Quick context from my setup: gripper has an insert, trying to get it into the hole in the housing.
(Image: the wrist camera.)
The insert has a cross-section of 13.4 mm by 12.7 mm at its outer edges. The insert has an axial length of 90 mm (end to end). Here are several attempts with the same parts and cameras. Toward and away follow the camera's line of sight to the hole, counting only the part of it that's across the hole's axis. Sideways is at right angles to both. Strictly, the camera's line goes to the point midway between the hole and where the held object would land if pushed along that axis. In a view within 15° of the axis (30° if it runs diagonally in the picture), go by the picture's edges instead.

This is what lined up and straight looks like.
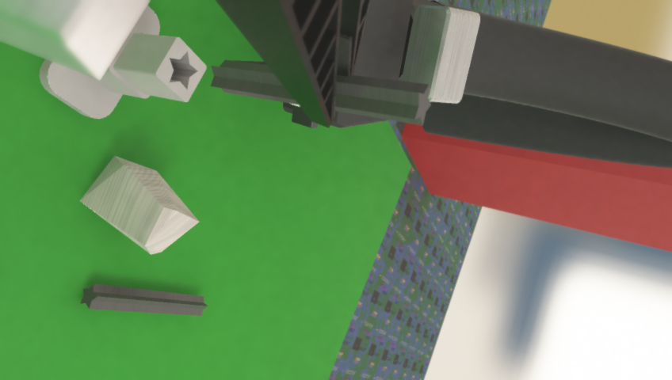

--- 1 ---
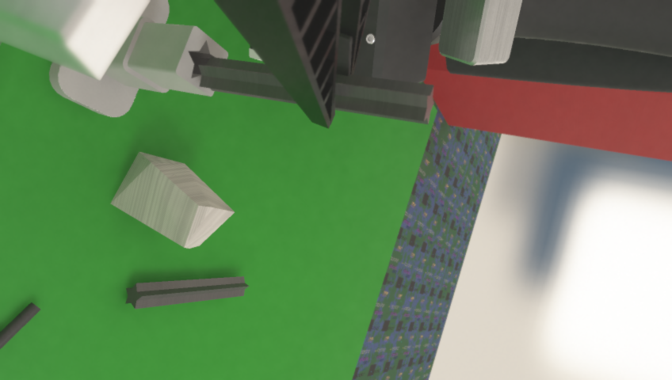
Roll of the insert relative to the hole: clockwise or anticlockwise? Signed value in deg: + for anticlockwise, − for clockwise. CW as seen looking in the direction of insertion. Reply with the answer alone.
-4
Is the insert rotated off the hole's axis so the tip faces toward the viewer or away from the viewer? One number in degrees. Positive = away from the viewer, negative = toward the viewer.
-9
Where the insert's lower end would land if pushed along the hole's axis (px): (205, 74)
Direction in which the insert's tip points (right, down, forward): [-0.92, -0.20, 0.35]

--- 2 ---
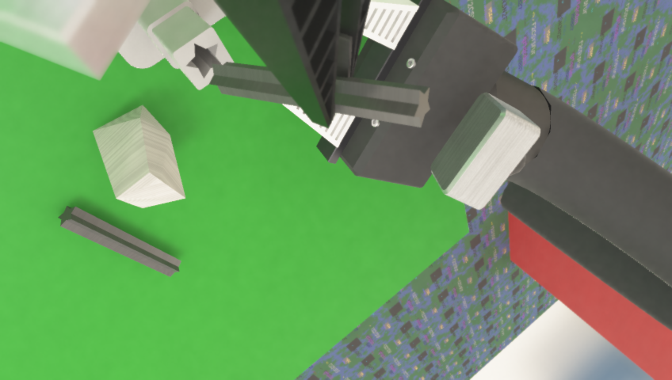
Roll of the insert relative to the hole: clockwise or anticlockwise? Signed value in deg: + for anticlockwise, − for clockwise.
-1
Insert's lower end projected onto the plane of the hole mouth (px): (206, 62)
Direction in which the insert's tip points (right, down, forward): [-0.85, -0.22, 0.48]

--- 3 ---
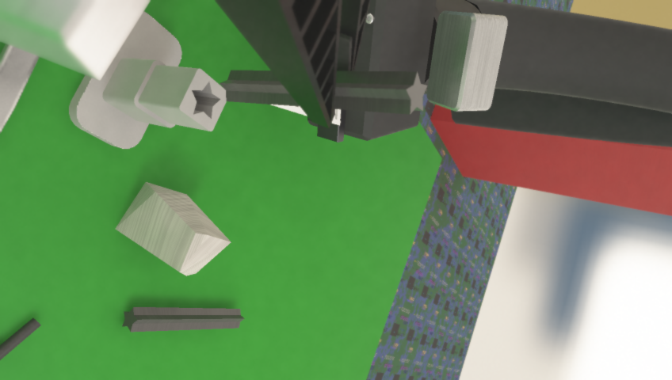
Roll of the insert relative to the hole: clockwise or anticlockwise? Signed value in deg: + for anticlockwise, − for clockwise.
+20
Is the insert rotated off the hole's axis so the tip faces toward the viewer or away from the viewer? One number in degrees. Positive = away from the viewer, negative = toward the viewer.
+5
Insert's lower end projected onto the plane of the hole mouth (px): (213, 84)
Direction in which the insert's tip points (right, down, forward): [-0.78, -0.16, 0.61]

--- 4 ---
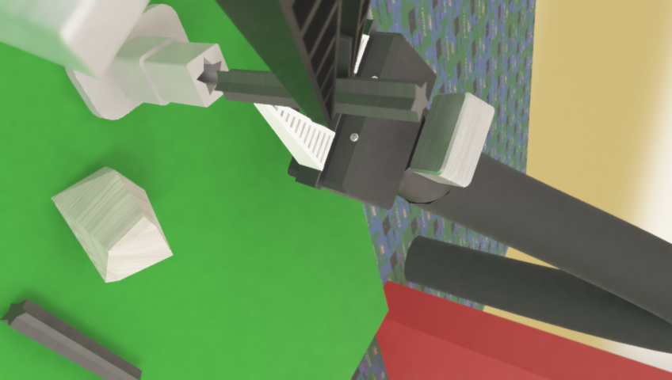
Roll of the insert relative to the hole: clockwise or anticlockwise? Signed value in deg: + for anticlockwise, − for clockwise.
+13
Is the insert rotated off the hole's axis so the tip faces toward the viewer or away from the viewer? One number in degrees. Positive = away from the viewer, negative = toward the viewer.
+2
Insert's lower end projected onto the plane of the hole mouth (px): (205, 81)
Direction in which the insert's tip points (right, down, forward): [-0.82, -0.18, 0.54]
